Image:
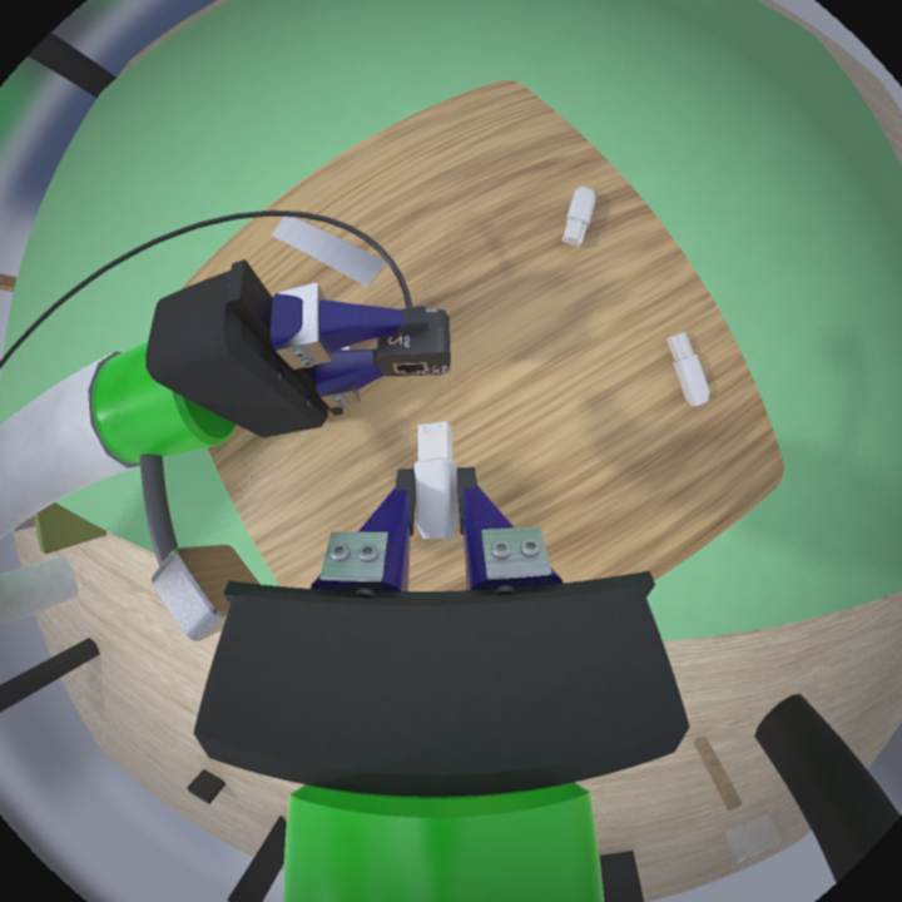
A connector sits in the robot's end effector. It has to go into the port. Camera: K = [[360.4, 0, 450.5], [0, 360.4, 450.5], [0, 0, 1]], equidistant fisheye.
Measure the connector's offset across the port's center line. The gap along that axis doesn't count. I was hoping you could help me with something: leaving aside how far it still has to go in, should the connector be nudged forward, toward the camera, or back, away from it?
back

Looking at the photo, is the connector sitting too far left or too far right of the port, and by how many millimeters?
Too far right, 10.0 mm

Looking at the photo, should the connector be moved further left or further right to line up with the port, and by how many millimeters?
Further left, 10.0 mm
